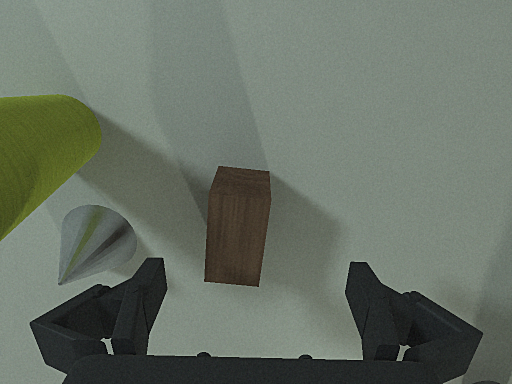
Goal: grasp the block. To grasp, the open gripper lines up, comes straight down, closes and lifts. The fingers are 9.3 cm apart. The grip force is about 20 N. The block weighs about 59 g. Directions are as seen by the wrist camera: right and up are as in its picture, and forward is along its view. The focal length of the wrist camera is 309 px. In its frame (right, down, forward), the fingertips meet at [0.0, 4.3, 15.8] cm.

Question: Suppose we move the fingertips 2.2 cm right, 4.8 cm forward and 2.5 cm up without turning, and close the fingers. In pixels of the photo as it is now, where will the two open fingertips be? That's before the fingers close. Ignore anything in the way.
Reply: [219, 217] and [359, 220]

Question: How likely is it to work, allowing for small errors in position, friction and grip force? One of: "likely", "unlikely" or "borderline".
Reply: unlikely

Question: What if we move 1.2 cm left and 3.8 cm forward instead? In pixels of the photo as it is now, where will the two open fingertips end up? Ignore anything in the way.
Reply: [164, 258] and [311, 261]

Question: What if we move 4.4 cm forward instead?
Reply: [185, 256] and [327, 259]

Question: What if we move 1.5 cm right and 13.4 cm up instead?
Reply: [193, 13] and [375, 16]
